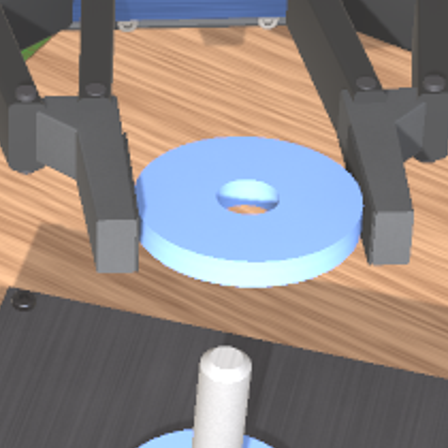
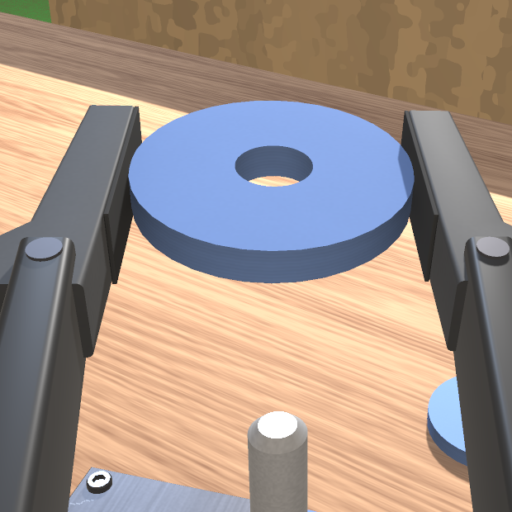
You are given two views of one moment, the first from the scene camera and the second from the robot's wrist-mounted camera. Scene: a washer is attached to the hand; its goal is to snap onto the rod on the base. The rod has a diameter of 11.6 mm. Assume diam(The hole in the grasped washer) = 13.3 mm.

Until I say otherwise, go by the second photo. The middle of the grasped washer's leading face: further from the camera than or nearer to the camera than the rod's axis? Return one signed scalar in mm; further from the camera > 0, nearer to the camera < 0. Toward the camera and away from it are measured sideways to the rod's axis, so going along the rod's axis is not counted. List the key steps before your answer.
The second photo: bottom at (273, 196), rod at (277, 424)
The first photo: bottom at (246, 222), rod at (226, 358)
Let g be the gap along the axis, d the offset away from the second photo's camera, and s the offset to the right in the second photo
s ≈ 0.0 mm
In the second photo it looks 38.4 mm out along the axis: 0.75 g + 0.66 d = 38.4
In the first photo it looks 28.6 mm out along the axis: 0.72 g - 0.68 d - 0.13 s = 28.6
Solving: g = 45.7 mm, d = 6.3 mm
Answer: +6.3
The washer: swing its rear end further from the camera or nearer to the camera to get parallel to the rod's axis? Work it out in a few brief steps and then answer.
If it were straight, the washer would be seen about 64° from end-on
It's seen about 56° from end-on
Its rear end leans 64 - 56 = 8° nearer to the camera, so its bottom points further from the camera
Answer: further
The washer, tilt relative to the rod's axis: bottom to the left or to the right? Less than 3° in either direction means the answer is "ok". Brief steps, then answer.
Bottom at (273, 196)
10 mm back along its center line: (274, 146)
If it were straight, that would be at (272, 143)
The difference has a component of 1.3 px to the right
At about 5.98 px/mm, that's 1.3 / 5.98 = 0.2 mm
Its rear end leans asin(0.2 / 10) = 1° that way, so its bottom points to the left
Answer: ok
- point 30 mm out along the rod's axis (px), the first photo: (237, 257)
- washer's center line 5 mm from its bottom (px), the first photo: (247, 202)
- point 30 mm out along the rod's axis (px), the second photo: (275, 291)
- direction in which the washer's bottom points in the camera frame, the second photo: [-0.07, 0.83, 0.55]
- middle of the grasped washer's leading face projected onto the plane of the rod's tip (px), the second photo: (277, 402)
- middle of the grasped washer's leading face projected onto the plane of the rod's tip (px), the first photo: (229, 377)
